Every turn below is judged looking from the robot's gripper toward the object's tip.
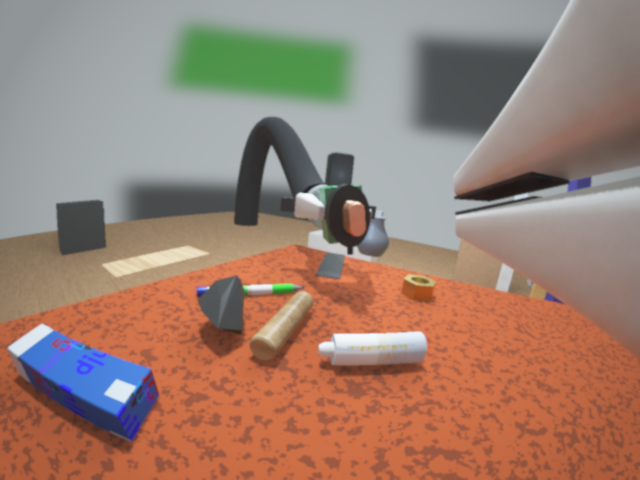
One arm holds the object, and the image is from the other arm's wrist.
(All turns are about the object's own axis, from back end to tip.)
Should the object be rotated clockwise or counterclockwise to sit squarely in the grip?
Counterclockwise
